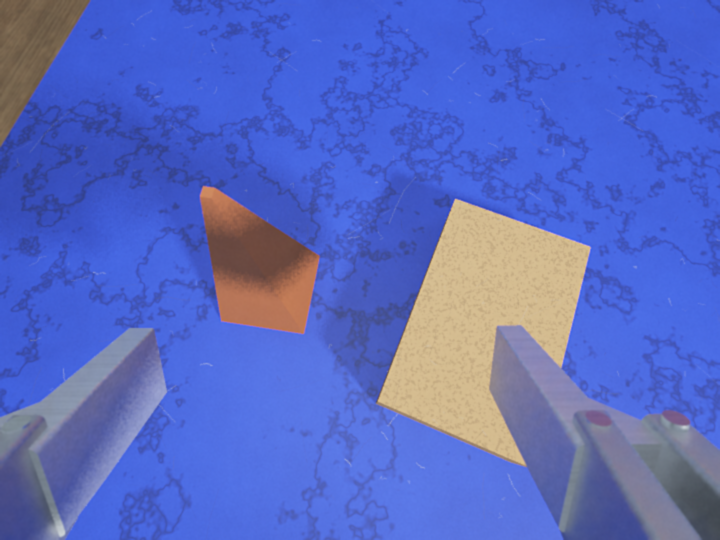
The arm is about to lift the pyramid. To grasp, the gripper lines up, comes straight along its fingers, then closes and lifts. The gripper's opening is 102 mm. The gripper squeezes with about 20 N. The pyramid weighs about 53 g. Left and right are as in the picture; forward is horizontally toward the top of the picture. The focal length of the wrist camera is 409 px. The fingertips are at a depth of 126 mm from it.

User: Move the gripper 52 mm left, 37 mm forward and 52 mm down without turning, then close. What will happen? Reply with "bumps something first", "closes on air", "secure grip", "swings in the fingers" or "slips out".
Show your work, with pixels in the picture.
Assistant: Open fingertips: (112, 293) and (336, 291)
Their height above the table: 19 mm
Way in: clear.
The fingers overlap it by 23 mm from their tips.
Width at the pads: 35 mm
Once gripped, the pads press on it about 20° from head-on.
Weight: about 53 g
Center of mass: (260, 270)
The pads can hold that.
Answer: secure grip
